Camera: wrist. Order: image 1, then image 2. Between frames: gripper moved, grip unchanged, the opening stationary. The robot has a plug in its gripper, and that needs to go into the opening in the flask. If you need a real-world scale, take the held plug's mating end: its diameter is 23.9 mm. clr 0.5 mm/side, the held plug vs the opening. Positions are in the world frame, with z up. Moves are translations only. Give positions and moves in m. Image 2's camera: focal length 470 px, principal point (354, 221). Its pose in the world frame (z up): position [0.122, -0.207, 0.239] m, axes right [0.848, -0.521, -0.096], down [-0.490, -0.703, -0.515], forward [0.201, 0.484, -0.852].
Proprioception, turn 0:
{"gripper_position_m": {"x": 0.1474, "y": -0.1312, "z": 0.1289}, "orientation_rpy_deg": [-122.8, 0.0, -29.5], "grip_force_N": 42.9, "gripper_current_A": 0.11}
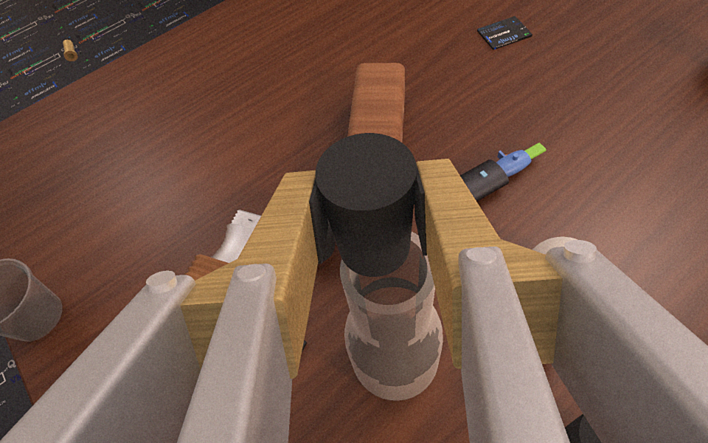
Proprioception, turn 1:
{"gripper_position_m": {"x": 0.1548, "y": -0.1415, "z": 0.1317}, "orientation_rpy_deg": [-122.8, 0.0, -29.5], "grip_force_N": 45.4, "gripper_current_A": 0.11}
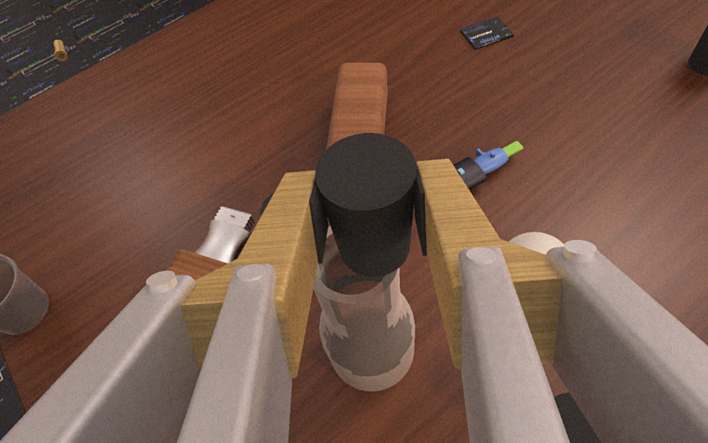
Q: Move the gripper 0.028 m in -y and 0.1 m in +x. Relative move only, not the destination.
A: {"x": 0.1000, "y": -0.0280, "z": 0.0000}
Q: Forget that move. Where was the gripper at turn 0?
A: {"x": 0.1474, "y": -0.1312, "z": 0.1289}
